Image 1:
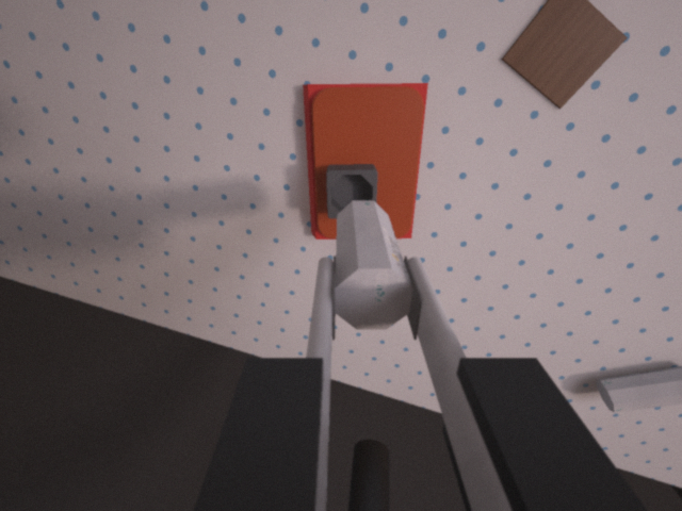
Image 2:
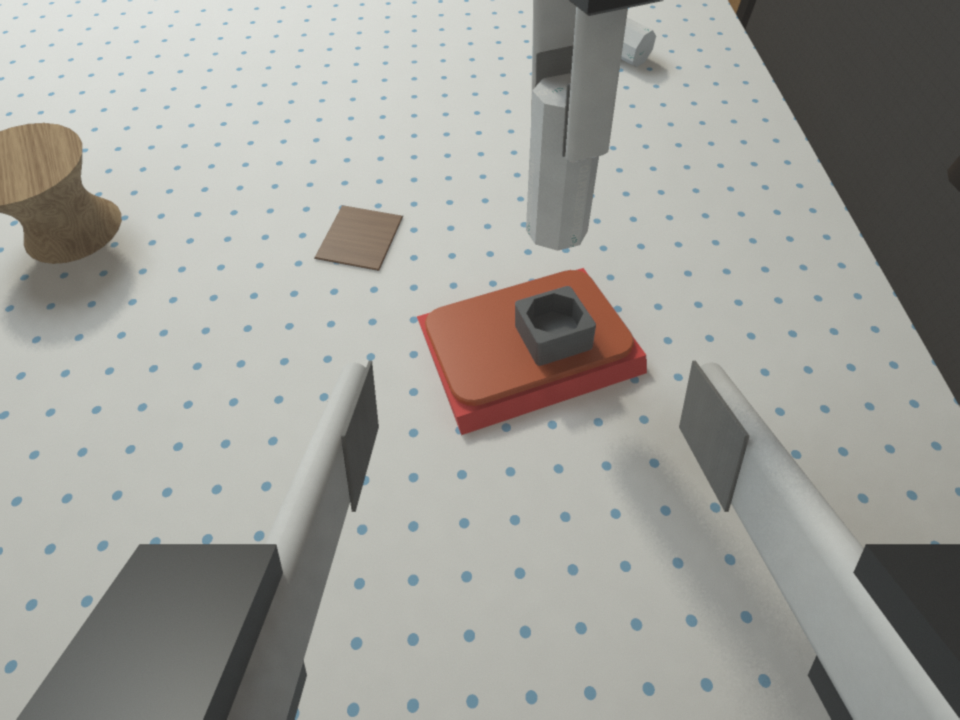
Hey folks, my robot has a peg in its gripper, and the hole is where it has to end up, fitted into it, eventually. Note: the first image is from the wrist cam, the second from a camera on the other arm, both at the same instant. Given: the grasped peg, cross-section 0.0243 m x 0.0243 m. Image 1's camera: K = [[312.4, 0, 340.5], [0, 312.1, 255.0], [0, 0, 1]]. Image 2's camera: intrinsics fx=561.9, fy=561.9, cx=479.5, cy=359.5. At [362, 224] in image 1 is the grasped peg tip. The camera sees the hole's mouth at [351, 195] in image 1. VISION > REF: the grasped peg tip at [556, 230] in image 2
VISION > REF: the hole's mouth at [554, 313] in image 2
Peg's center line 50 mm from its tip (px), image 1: [370, 284]
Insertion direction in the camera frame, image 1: [0.00, -0.47, 0.88]
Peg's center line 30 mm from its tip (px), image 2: [563, 167]
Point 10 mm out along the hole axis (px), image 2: [555, 298]
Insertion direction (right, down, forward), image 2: [0.05, 0.63, 0.78]
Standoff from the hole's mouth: 47.3 mm
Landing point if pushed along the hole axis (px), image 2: [551, 308]
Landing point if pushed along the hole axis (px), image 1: [357, 195]

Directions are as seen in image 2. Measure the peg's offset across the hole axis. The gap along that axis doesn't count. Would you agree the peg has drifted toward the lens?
No

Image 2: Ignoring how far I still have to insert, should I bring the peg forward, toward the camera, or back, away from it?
I should bring it forward.
